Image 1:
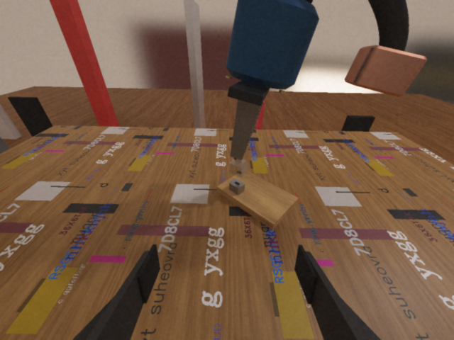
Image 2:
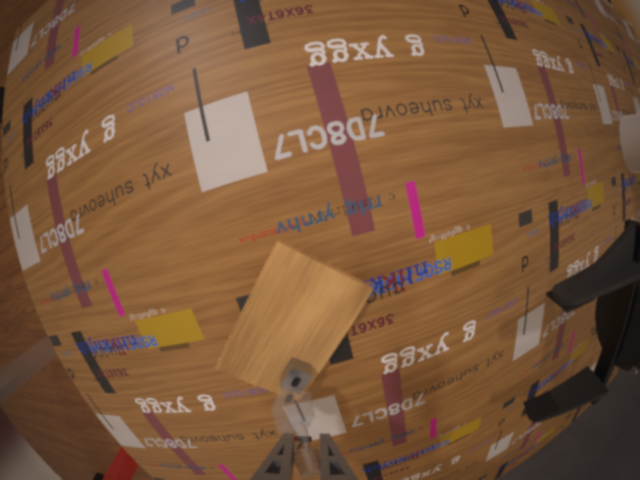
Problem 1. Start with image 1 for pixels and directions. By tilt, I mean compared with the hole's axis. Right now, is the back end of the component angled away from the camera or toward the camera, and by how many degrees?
Toward the camera, 9 degrees
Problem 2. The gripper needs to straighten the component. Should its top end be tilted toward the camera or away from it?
away
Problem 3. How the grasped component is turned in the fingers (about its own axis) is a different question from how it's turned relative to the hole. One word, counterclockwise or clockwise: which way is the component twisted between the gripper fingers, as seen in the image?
clockwise
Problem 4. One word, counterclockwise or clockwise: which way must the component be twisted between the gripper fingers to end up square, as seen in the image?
counterclockwise
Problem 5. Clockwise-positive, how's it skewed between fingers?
+21°
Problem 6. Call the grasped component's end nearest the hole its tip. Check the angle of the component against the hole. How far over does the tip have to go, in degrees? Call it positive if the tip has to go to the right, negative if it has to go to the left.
-8°
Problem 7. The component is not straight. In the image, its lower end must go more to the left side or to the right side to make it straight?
left
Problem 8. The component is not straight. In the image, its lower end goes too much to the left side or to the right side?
right
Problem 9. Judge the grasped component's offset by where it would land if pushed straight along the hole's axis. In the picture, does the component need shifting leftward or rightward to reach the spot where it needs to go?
It needs shifting leftward.
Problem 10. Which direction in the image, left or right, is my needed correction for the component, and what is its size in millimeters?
Left, 3 mm
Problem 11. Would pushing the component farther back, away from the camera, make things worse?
Yes
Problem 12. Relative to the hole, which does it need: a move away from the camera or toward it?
toward
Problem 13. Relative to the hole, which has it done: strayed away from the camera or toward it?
away
